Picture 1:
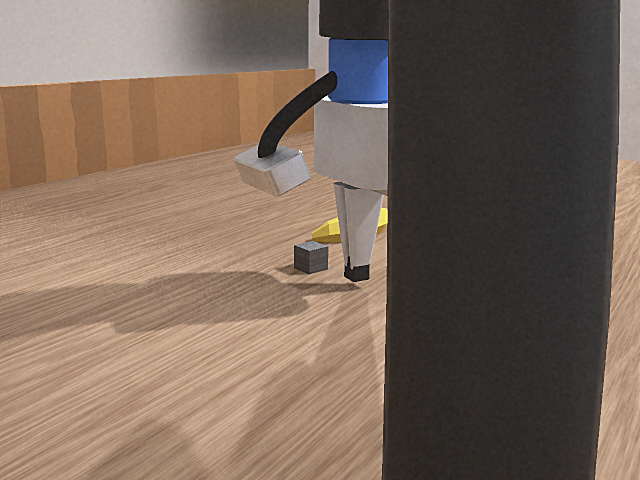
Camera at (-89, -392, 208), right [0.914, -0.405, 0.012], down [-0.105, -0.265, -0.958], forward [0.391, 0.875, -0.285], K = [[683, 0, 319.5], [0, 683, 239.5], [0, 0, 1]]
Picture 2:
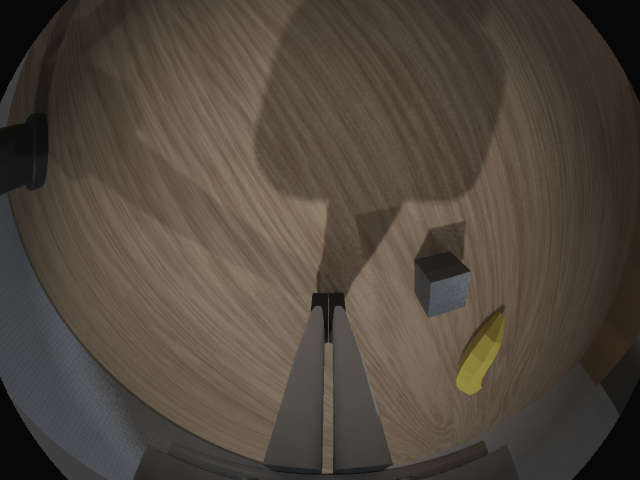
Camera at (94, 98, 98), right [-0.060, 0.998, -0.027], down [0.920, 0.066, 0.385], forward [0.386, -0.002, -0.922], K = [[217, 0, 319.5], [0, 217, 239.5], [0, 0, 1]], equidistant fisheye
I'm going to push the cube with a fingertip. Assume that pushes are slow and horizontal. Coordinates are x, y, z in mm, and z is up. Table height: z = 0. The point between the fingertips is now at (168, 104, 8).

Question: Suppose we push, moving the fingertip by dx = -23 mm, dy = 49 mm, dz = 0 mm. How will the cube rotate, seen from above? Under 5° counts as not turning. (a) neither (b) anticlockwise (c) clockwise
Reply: c

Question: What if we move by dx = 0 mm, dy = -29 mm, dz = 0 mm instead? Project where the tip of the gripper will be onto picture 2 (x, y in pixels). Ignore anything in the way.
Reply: (273, 300)

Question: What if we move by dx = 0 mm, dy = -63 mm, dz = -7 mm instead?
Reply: (223, 285)

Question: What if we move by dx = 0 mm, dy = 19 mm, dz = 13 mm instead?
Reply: (366, 323)
